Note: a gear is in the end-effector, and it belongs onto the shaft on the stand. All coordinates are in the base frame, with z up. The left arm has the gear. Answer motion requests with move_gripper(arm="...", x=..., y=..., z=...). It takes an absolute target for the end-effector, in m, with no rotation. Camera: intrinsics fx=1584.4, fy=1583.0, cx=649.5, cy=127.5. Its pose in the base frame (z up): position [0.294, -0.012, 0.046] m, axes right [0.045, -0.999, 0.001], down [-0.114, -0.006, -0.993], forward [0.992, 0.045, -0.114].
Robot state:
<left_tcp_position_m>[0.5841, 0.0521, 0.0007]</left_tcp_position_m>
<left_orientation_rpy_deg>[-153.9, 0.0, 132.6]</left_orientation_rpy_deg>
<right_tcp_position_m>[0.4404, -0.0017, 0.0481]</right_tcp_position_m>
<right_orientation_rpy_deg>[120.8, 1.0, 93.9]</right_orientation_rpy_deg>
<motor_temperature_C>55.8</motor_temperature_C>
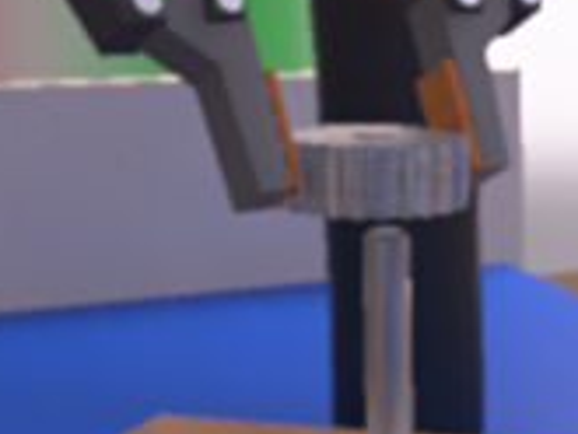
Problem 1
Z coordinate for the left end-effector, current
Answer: 0.0007 m
